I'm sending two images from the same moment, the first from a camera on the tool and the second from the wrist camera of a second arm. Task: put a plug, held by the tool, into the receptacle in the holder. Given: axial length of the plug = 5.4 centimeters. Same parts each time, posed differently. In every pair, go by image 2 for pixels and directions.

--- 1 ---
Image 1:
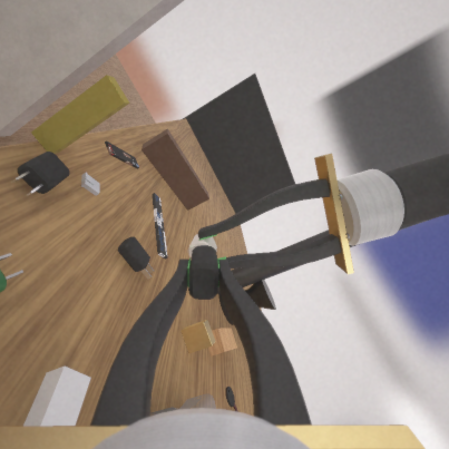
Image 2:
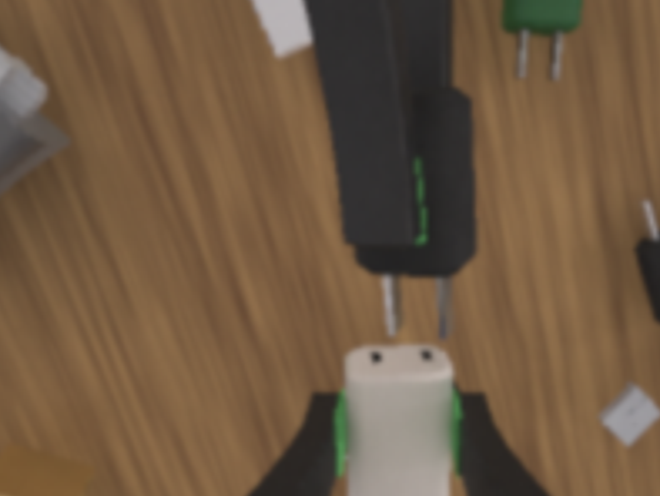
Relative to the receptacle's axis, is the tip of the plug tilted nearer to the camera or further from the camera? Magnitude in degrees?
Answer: further, 3°
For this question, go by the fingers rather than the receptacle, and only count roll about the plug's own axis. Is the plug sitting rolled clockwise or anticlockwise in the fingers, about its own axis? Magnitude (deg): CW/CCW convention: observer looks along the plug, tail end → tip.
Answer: clockwise, 3°
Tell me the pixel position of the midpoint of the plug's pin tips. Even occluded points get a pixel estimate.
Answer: (421, 333)

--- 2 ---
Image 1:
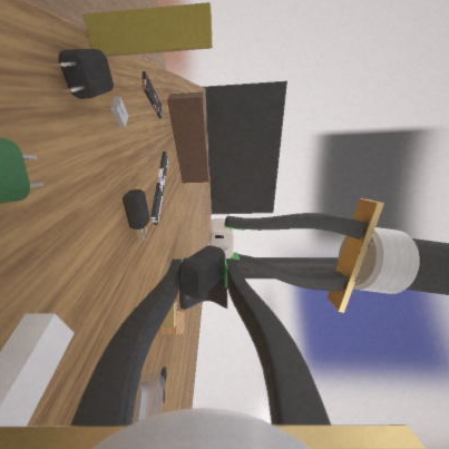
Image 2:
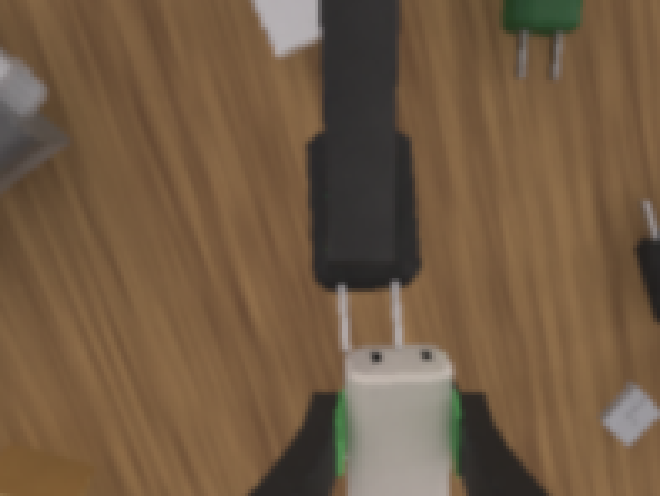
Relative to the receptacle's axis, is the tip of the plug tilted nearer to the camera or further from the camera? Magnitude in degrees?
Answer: nearer, 29°
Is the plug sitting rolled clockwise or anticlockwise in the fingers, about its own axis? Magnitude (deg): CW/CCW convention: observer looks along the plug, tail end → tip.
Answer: 0°
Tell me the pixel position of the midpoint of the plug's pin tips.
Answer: (372, 351)

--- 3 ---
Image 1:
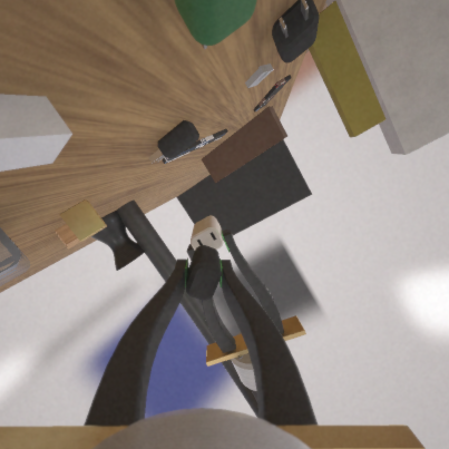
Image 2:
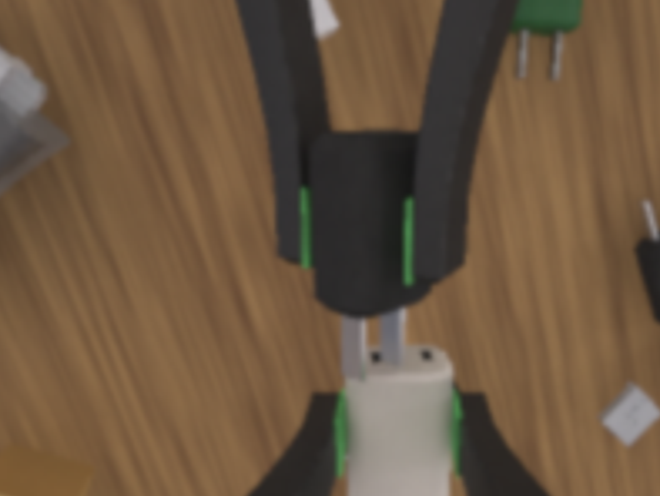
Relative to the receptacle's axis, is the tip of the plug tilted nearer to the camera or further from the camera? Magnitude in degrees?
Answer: 0°
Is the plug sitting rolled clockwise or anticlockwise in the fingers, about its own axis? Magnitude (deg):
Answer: clockwise, 19°
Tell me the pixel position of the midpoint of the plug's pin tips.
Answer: (373, 370)
